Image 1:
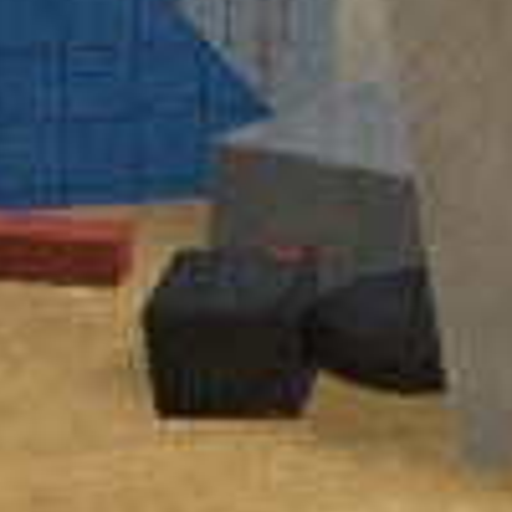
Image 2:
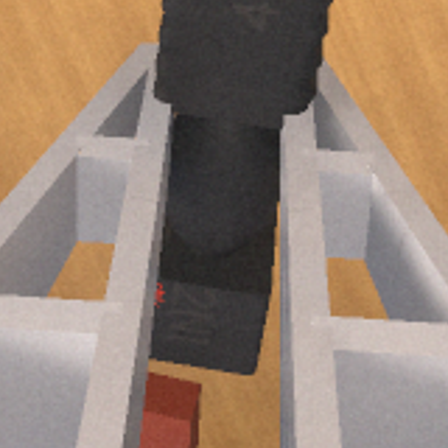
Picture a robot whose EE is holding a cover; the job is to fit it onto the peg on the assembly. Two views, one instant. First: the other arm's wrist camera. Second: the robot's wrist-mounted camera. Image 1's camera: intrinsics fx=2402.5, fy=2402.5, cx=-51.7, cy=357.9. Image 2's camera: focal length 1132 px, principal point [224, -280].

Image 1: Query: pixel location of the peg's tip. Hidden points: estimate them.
[127, 255]

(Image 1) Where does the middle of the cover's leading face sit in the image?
[166, 333]

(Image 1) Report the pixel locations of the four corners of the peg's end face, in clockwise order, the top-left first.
[134, 220], [133, 268], [119, 290], [120, 241]

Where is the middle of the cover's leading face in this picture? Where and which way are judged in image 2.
[199, 318]

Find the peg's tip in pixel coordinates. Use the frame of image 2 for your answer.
[165, 395]

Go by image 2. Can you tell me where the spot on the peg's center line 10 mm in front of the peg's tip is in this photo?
[168, 326]

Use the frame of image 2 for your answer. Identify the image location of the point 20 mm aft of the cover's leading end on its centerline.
[217, 199]

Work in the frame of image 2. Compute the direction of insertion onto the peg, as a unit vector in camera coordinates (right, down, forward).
[-0.05, 0.95, 0.32]

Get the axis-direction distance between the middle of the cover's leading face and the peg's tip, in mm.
4.4

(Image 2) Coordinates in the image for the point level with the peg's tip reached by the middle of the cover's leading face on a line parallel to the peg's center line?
[197, 347]

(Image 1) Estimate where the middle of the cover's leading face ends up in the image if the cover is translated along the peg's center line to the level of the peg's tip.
[122, 330]

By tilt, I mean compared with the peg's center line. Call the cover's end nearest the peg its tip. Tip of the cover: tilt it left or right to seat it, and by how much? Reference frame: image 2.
Right by 4°

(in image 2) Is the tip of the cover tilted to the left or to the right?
The tip is tilted to the left.

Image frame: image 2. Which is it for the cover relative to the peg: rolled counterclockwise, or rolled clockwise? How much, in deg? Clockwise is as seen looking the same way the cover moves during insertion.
7° counterclockwise

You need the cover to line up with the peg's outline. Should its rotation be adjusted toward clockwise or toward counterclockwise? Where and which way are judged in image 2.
It should be adjusted toward clockwise.

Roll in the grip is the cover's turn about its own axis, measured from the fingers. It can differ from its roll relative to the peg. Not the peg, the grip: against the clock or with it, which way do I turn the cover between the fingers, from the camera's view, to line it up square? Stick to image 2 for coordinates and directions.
against

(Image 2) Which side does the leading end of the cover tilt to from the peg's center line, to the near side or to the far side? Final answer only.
far side

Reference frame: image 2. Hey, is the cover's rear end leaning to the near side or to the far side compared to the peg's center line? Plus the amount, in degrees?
8° to the near side

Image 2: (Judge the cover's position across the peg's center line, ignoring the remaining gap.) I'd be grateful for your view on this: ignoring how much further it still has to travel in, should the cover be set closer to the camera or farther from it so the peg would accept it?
closer

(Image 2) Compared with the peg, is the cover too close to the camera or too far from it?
Too far

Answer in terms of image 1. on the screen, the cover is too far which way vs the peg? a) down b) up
a

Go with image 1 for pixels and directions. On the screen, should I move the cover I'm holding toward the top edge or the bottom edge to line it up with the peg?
top
